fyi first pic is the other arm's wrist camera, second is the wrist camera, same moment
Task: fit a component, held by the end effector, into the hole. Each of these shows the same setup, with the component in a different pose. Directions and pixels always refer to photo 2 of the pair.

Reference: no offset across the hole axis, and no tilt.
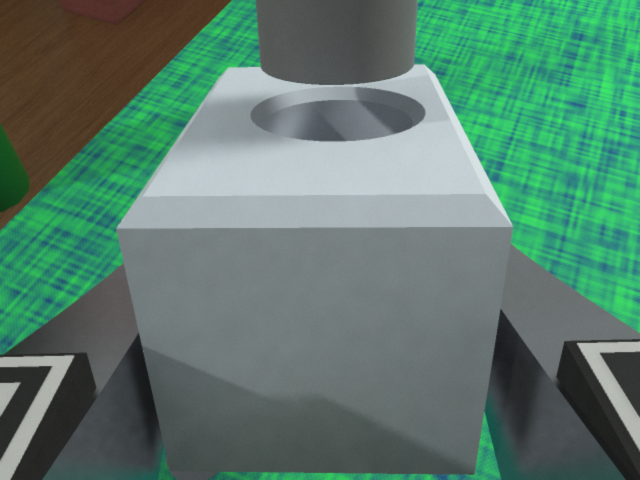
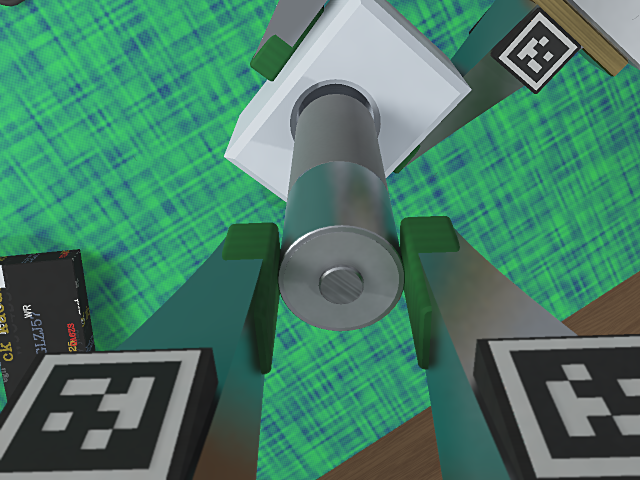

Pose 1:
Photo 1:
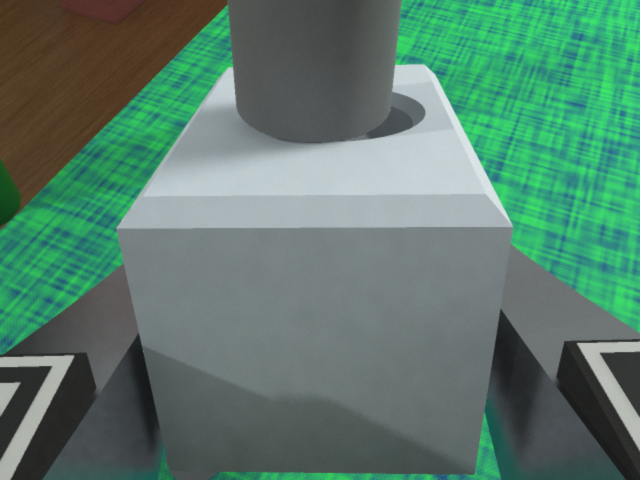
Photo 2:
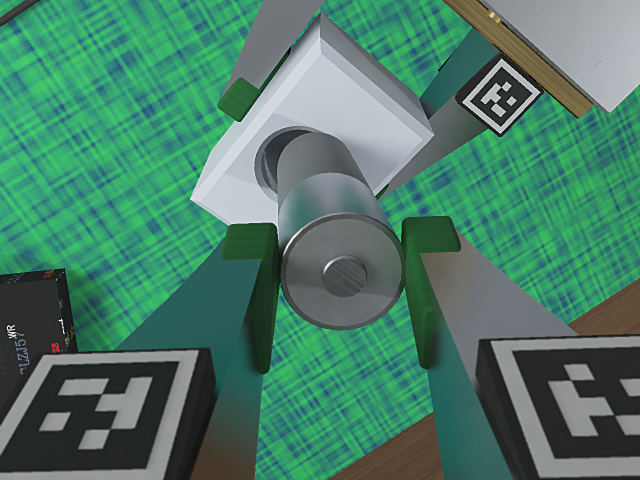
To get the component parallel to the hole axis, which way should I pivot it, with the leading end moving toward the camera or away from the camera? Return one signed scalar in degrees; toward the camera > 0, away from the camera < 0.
10
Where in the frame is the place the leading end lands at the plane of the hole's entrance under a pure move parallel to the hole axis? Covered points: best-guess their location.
(315, 167)
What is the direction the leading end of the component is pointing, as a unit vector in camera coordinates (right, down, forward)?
[-0.07, -0.35, 0.93]
